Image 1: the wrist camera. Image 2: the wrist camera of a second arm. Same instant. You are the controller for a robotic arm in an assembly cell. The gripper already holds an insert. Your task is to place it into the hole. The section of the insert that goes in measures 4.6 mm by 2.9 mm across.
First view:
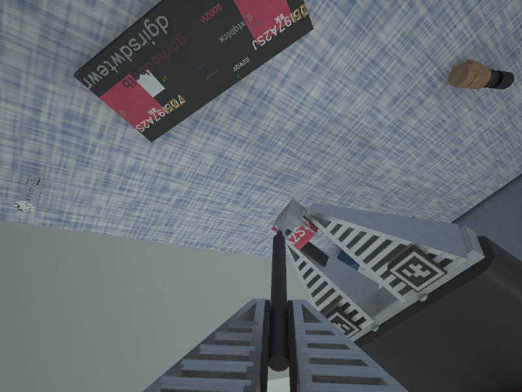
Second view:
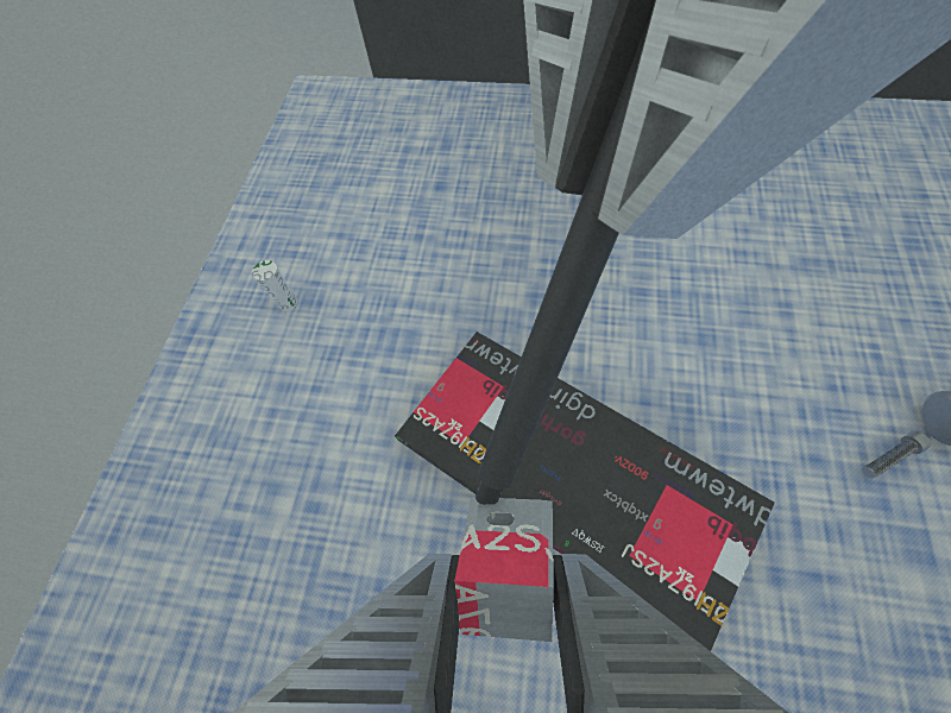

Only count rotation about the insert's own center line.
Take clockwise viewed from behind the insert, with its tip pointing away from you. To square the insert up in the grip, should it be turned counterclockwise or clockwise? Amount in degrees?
Counterclockwise, 15 degrees

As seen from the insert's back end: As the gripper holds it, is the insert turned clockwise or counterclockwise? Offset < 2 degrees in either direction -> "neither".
Clockwise
